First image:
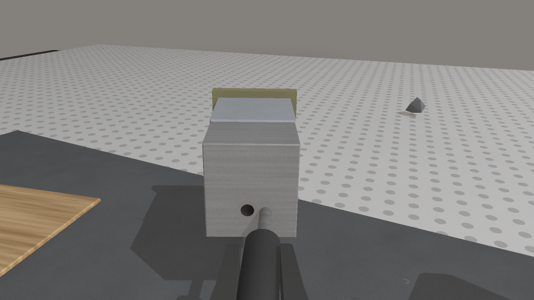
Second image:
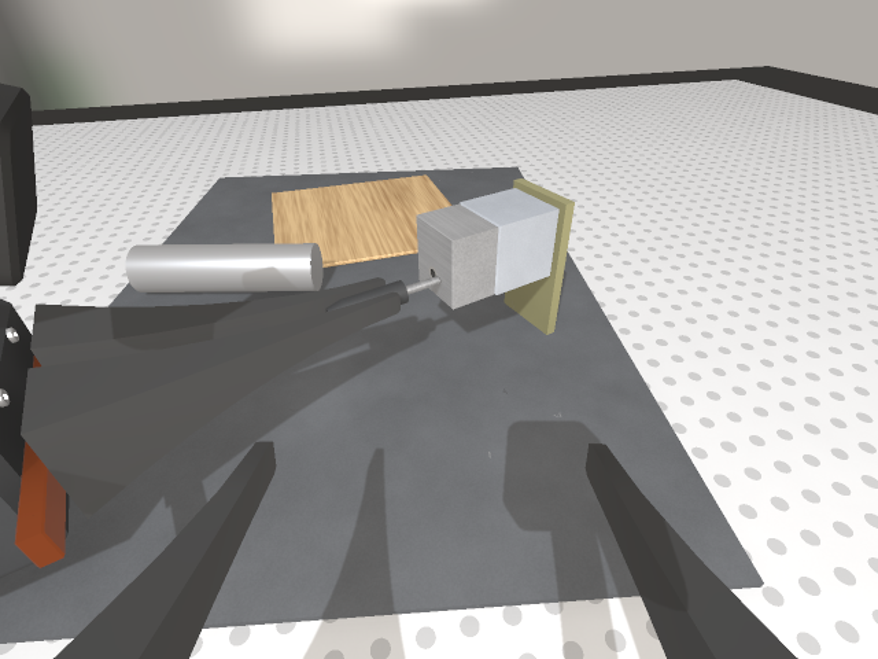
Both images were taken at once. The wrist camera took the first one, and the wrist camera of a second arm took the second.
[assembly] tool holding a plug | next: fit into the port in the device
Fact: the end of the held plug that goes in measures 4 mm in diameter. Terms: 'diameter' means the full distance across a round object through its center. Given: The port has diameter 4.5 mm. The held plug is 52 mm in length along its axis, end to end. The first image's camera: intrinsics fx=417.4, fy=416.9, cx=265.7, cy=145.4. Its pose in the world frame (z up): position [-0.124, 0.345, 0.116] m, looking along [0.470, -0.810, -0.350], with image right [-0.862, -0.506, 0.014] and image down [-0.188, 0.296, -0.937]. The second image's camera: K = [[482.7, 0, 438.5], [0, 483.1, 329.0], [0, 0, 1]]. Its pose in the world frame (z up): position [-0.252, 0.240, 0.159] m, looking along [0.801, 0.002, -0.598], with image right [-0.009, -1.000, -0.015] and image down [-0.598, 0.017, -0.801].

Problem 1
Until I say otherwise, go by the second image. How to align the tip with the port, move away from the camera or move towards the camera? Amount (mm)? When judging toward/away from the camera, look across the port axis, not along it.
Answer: away, 5 mm

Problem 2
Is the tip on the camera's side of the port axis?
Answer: yes

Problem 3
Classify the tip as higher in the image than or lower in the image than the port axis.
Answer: lower

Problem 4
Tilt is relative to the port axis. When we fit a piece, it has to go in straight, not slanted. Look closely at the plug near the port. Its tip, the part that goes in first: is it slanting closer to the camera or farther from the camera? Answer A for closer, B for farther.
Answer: A

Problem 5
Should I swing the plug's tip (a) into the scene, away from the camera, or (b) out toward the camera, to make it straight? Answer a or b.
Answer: a
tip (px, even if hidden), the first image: (265, 211)
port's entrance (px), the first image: (247, 210)
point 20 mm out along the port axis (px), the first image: (245, 244)
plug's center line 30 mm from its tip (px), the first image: (260, 271)
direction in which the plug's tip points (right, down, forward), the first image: [0.05, -0.38, 0.92]
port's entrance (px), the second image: (433, 273)
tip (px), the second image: (439, 279)
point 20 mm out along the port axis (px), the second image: (394, 285)
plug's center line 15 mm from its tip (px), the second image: (409, 289)
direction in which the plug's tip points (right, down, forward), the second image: [0.88, -0.32, 0.35]
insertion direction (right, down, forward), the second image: [0.85, -0.32, 0.41]
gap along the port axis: 0 mm
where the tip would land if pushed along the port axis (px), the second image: (439, 279)
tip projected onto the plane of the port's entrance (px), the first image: (265, 211)

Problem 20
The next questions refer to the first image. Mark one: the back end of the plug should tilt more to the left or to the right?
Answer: right

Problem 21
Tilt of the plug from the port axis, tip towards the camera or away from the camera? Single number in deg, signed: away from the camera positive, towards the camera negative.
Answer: -2

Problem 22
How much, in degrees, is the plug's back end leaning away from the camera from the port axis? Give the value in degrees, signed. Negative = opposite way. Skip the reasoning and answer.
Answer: +2
